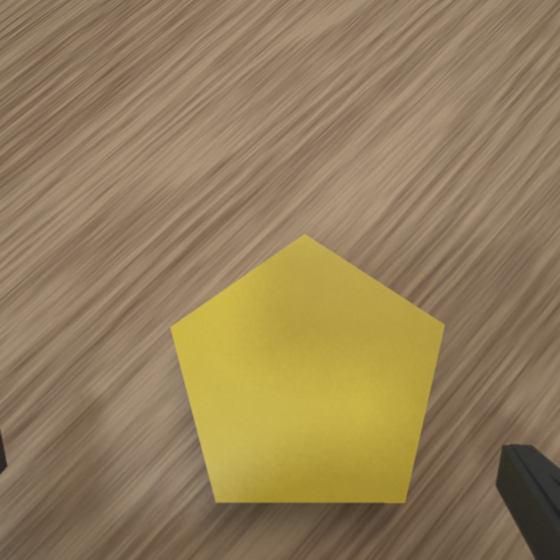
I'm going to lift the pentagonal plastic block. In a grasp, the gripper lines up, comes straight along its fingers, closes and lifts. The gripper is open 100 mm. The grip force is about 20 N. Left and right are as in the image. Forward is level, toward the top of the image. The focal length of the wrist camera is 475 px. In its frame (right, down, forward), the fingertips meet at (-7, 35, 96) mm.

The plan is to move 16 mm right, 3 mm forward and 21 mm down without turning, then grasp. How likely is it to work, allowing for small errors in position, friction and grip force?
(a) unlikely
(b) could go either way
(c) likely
b
